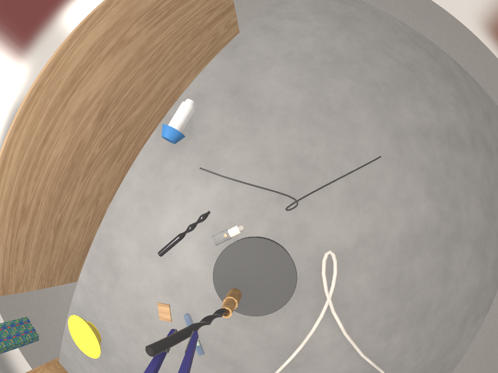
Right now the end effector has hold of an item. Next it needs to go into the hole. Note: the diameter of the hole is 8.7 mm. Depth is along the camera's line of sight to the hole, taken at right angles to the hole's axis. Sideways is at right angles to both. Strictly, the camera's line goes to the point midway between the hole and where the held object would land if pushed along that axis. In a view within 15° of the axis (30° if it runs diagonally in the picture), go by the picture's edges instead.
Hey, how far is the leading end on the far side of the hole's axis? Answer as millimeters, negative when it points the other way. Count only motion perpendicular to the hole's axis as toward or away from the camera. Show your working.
Leading end at [223, 311], hole at [225, 312]
Gap along the axis ≈ 0.8 mm
Pushed straight in, it lands at [223, 310]
Its miss has a component of 0.7 px closer to the camera
Scale that way ≈ 0.87 px/mm
Offset = 0.7 / 0.87 = 0.8 mm
=> -0.8
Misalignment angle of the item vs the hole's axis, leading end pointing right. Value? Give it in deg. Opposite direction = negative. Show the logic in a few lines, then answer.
Leading end at [223, 311]
50 mm back along its center line: [191, 329]
If it were straight, that would be at [209, 335]
The difference has a component of 18.5 px left
At about 1.32 px/mm, that's 18.5 / 1.32 = 14.0 mm
Its rear end leans asin(14.0 / 50) = 16° that way, so its leading end points right
=> 16
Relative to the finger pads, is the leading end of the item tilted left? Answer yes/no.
No
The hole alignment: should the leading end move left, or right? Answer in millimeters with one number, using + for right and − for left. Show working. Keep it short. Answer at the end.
Leading end at [223, 311], hole at [225, 312]
Gap along the axis ≈ 0.8 mm
Pushed straight in, it lands at [223, 310]
Its miss has a component of 2.6 px left
Scale that way ≈ 1.04 px/mm
Offset = 2.6 / 1.04 = 2.5 mm
=> 2.5
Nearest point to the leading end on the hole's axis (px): [225, 312]
